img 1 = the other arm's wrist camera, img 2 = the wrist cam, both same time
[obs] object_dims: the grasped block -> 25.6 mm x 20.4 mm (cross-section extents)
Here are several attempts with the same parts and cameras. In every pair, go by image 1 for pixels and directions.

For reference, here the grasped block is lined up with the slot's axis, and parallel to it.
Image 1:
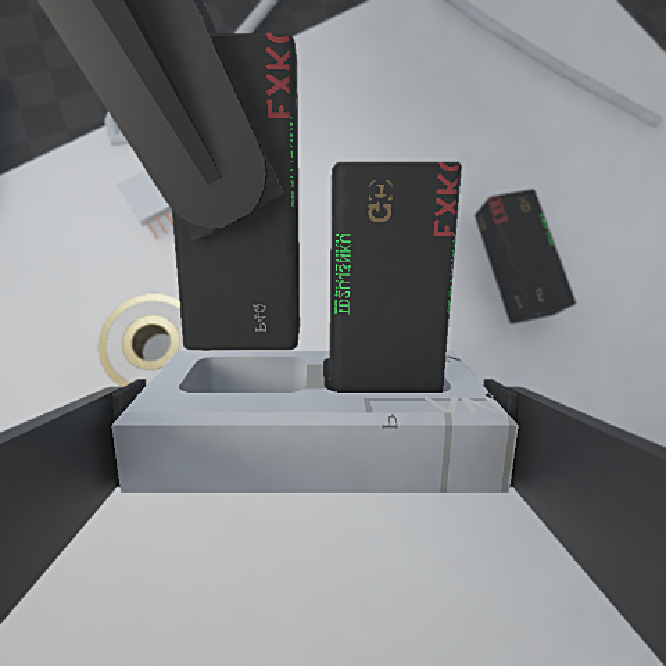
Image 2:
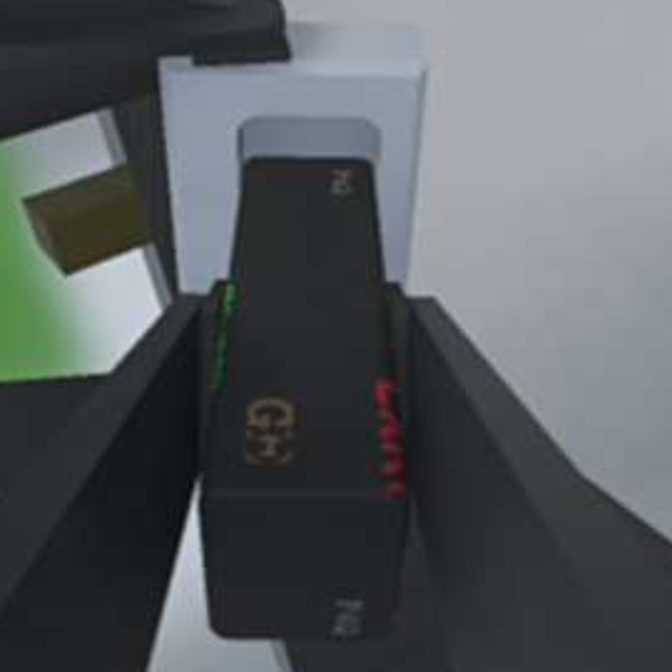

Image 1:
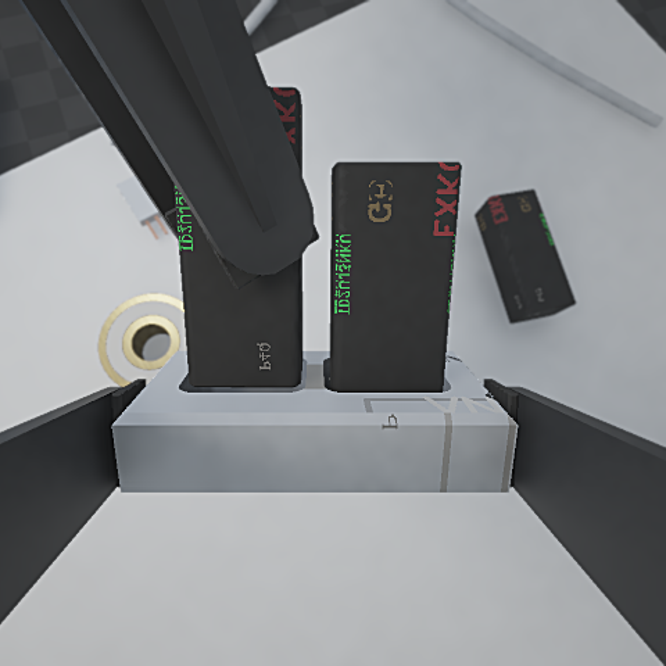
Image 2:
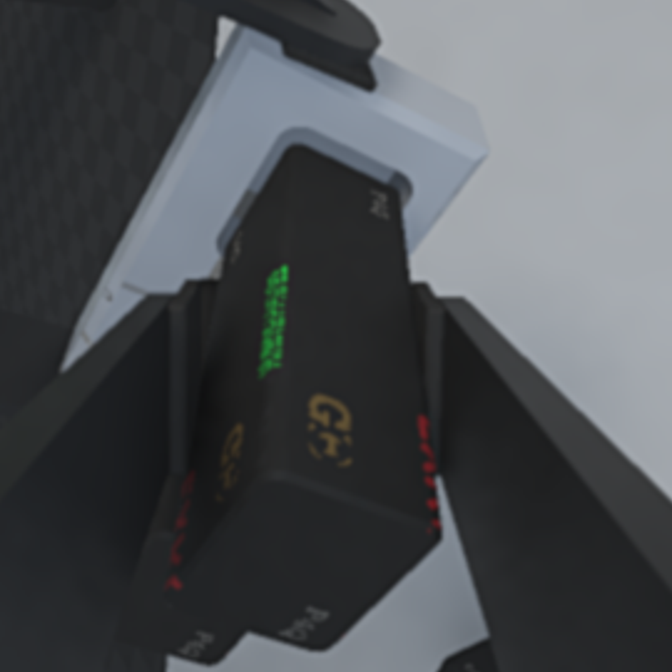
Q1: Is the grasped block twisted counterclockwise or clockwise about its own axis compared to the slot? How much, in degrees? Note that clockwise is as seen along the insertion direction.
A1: 0°
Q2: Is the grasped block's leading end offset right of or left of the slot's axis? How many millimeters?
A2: 0.7 mm right
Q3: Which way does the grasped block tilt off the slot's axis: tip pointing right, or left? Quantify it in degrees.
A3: 0°
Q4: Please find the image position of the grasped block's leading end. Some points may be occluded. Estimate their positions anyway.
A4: [249, 372]
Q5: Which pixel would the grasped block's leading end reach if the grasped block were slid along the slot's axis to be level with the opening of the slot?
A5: [249, 372]

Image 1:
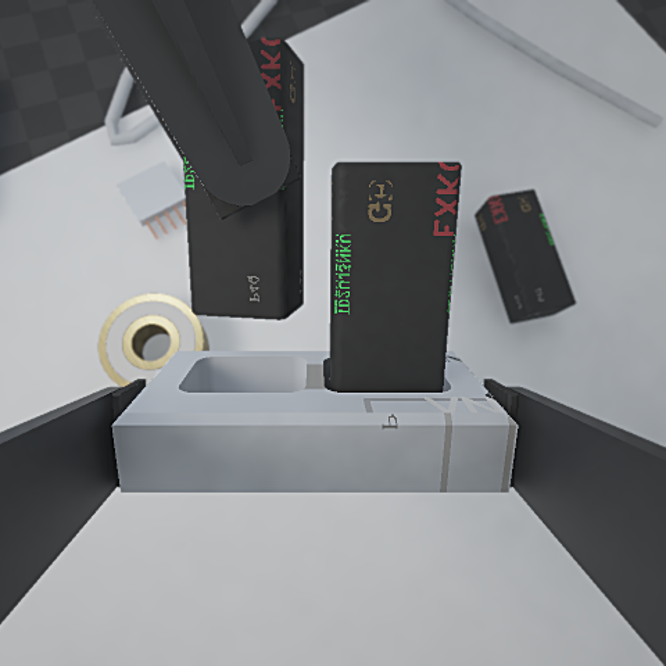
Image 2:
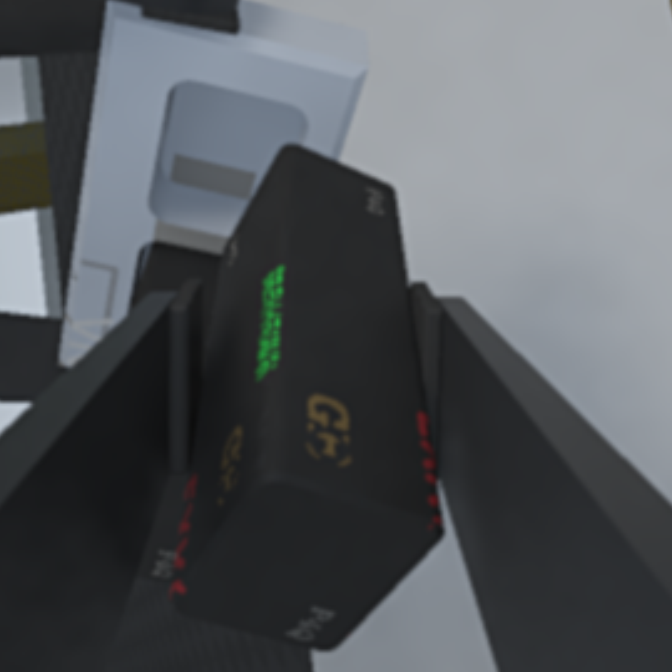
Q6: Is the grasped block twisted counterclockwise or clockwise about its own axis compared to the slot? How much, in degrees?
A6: 12° clockwise
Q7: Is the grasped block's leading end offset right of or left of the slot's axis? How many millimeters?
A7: 1.4 mm right
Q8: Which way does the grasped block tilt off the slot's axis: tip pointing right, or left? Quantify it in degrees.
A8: 1° left
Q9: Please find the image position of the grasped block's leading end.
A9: [250, 310]
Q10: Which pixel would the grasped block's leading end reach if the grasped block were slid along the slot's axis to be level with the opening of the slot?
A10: [251, 353]
